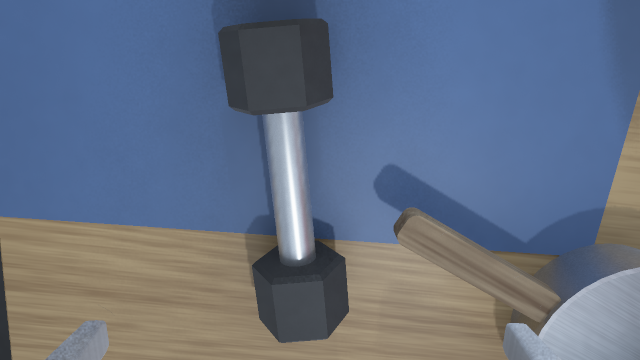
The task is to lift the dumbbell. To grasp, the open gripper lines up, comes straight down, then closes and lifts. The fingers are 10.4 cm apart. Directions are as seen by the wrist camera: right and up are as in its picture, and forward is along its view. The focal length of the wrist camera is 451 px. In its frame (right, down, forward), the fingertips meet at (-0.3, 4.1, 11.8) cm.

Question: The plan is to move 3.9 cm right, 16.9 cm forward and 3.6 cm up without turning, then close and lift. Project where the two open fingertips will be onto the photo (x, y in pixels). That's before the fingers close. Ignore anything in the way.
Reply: (294, 186) and (457, 188)

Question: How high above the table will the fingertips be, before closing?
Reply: 2.4 cm

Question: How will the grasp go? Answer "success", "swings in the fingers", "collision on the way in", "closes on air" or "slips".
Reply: collision on the way in
